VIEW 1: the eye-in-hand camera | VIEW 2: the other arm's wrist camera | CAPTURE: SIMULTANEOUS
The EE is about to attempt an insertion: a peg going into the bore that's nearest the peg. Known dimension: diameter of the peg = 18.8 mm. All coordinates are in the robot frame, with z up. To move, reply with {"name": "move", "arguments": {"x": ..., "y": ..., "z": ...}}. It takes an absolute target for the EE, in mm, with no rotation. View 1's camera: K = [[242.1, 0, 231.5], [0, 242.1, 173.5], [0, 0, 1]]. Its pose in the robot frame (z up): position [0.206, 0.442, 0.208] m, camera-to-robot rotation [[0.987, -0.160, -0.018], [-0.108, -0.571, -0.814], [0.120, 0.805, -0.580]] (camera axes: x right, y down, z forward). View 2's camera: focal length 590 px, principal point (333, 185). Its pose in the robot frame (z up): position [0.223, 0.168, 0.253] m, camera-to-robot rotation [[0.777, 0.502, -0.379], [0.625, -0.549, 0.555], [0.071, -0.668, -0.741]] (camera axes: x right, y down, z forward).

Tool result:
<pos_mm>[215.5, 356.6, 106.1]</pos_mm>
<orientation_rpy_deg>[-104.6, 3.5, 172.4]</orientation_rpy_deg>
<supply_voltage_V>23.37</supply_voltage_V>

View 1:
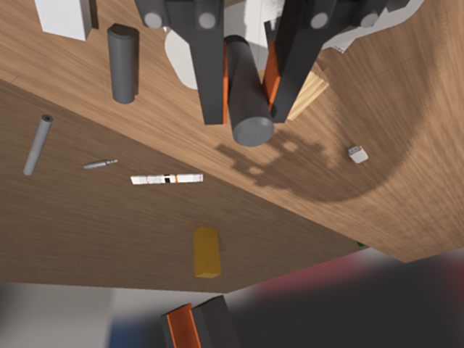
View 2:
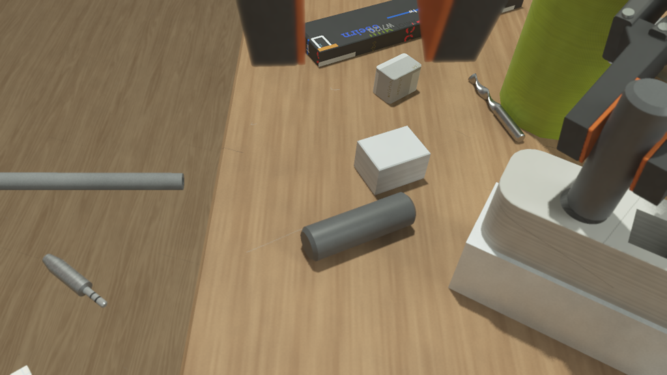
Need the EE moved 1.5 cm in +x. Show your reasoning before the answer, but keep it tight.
Now at [215.5, 356.6, 106.1]
Move by [15.0, 0.0, 0.0]
x: 215.5 + 15.0 = 230.5
y: 356.6 + 0.0 = 356.6
z: 106.1 + 0.0 = 106.1
Final answer: {"name": "move", "arguments": {"x": 230.5, "y": 356.6, "z": 106.1}}
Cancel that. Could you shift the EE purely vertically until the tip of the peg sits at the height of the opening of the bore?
{"name": "move", "arguments": {"x": 215.5, "y": 356.6, "z": 104.2}}
